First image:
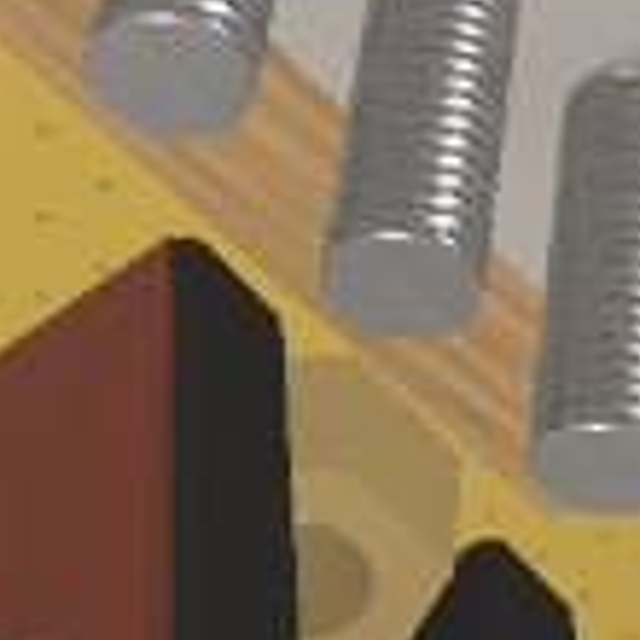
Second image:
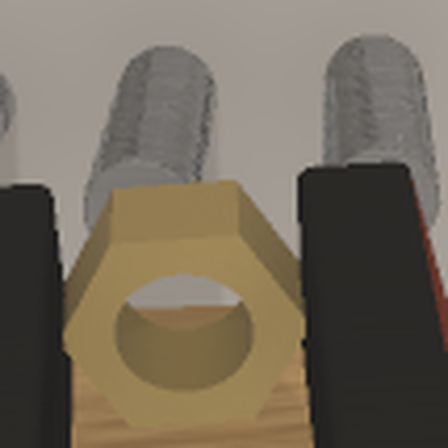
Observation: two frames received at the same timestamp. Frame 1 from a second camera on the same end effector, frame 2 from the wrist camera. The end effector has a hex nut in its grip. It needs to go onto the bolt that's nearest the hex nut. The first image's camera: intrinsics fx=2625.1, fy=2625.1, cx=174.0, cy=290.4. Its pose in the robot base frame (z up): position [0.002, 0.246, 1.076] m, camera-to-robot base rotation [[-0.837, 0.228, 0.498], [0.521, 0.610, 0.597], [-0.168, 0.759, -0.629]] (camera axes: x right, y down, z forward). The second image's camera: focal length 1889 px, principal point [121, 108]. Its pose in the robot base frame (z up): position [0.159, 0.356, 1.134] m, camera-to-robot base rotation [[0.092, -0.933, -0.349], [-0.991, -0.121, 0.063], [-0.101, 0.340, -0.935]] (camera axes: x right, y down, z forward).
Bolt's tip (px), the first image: [400, 290]

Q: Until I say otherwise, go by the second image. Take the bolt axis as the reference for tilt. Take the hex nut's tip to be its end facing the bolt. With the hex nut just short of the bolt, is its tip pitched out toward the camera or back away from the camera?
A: Out toward the camera

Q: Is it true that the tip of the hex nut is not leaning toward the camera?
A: No
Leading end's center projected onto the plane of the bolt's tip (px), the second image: [196, 196]

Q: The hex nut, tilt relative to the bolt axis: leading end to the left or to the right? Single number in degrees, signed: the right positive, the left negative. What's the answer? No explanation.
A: -6

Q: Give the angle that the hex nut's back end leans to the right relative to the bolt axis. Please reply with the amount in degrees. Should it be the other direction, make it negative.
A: 6

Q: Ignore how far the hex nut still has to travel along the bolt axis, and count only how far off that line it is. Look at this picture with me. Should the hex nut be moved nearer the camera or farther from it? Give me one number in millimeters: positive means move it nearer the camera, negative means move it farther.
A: -3 mm

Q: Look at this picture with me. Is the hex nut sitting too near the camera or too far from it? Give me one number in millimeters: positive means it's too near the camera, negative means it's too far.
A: +3 mm
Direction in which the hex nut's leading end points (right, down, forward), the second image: [0.02, -0.45, 0.89]
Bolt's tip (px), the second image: [138, 213]
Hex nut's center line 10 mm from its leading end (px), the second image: [184, 333]
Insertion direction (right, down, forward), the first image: [0.17, -0.76, 0.63]
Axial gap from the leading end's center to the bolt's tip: 18 mm
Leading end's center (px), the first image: [292, 460]
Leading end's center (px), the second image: [183, 273]
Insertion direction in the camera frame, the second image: [0.10, -0.34, 0.93]
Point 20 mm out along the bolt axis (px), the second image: [118, 298]
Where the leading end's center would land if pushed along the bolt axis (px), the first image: [329, 249]
